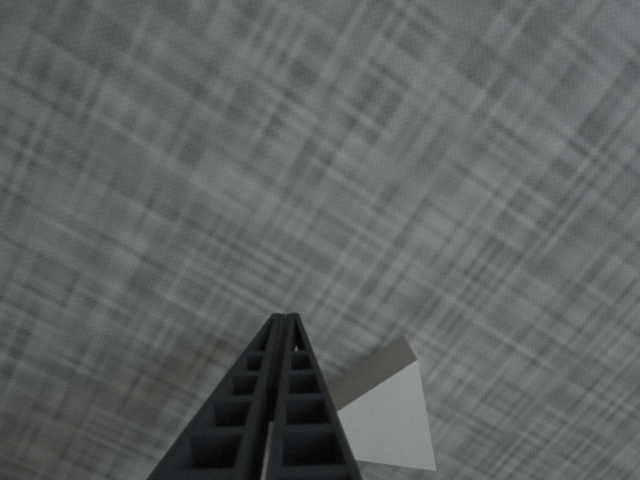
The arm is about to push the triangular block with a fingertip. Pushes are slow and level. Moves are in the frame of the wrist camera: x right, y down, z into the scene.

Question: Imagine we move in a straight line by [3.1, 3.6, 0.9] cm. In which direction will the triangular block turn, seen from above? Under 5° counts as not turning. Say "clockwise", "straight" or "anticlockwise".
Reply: straight

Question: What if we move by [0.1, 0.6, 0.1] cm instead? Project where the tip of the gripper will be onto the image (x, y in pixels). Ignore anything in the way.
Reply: [289, 340]

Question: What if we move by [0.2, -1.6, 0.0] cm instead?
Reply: [290, 281]
